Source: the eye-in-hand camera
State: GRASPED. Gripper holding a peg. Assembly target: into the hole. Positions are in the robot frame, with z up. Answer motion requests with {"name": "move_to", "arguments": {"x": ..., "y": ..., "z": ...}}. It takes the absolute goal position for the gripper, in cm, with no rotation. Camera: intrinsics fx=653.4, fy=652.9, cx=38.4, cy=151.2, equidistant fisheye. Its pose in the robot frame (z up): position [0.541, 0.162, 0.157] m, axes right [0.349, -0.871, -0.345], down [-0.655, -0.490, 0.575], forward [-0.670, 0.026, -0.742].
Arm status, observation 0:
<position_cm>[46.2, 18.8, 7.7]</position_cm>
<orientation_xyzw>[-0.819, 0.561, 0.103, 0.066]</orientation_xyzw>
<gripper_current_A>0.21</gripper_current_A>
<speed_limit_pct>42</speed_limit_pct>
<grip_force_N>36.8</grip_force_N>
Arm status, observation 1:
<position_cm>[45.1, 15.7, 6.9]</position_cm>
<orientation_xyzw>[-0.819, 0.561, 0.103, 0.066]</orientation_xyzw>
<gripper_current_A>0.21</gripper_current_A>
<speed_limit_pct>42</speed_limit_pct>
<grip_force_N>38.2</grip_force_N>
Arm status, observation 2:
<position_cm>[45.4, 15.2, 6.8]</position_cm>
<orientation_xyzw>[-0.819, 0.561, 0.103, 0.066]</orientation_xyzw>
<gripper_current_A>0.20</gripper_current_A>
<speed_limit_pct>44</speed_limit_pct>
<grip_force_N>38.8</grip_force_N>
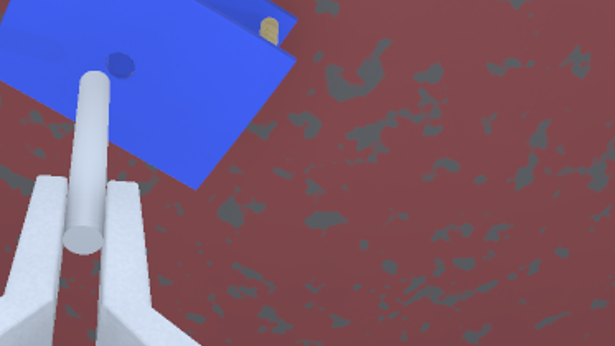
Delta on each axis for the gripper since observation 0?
[-0.8, -3.6, -0.9]

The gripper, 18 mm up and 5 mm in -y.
{"name": "move_to", "arguments": {"x": 45.4, "y": 14.7, "z": 8.6}}
